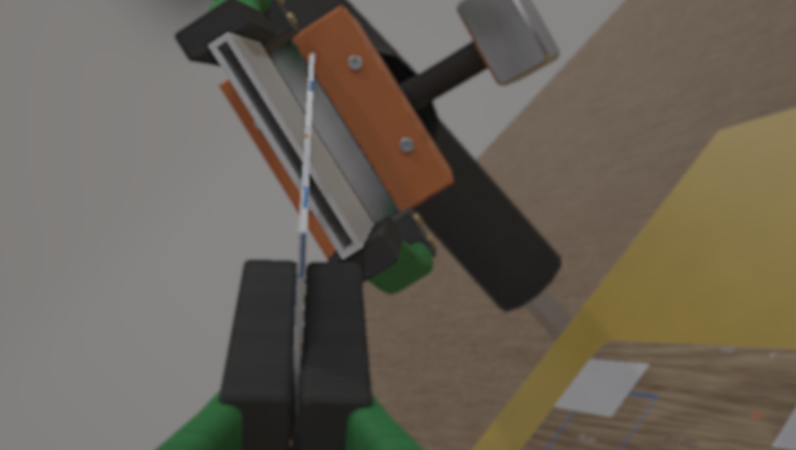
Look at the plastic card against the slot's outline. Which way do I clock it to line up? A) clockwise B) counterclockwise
B

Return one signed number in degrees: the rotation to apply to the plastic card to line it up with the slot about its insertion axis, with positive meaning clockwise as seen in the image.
-36

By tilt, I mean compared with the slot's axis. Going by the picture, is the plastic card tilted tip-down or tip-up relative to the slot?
tip-up

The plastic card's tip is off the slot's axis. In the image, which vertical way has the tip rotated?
Up

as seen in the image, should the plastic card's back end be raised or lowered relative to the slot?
it should be raised.

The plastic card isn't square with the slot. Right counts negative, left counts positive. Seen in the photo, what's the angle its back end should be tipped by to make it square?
7°

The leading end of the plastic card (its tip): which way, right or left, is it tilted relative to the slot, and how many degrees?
Left, 7°

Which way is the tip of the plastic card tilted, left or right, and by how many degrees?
Left, 7 degrees

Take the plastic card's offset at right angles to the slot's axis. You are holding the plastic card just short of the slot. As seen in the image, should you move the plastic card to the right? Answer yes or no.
No

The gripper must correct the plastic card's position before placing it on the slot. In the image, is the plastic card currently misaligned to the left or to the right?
To the right

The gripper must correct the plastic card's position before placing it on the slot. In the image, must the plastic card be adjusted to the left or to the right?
To the left

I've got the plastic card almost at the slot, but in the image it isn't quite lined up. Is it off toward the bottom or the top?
bottom
